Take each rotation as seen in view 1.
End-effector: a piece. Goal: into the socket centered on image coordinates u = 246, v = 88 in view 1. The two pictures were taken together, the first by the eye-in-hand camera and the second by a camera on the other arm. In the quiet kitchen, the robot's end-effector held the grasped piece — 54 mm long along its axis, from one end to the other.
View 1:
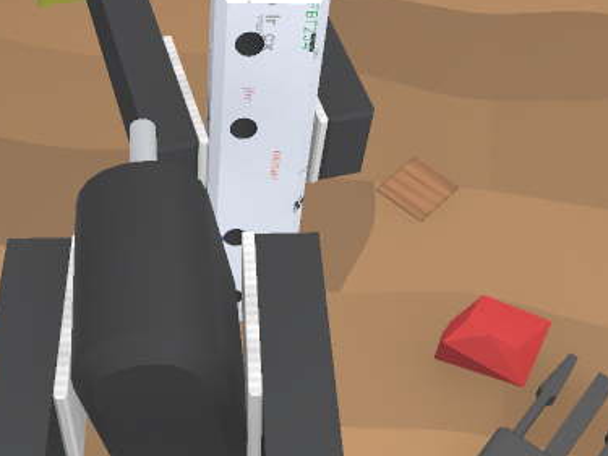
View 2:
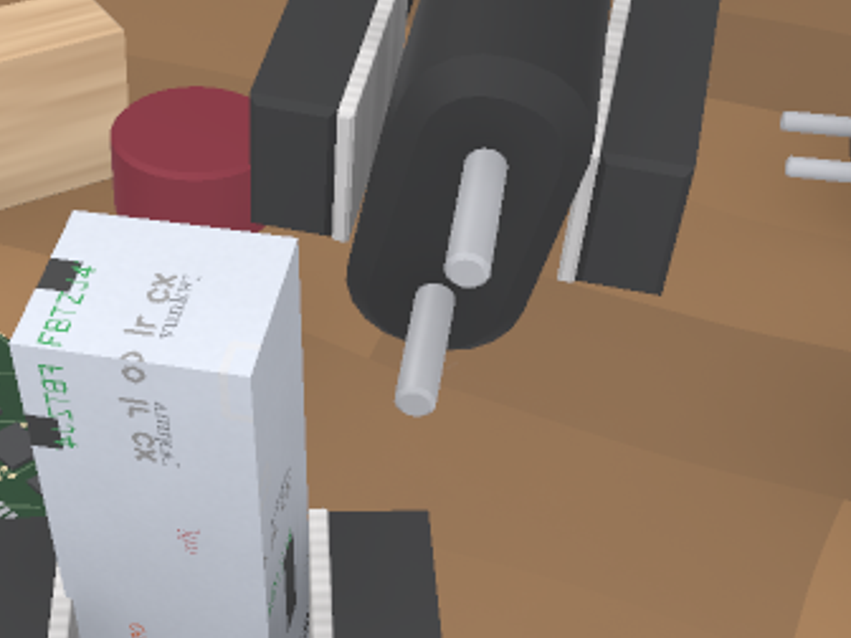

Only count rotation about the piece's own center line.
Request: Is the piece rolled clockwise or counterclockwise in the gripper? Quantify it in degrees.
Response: 11° counterclockwise

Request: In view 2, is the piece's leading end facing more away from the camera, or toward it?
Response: Toward

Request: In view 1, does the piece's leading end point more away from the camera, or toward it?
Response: Away

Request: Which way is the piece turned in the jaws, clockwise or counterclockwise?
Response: Counterclockwise
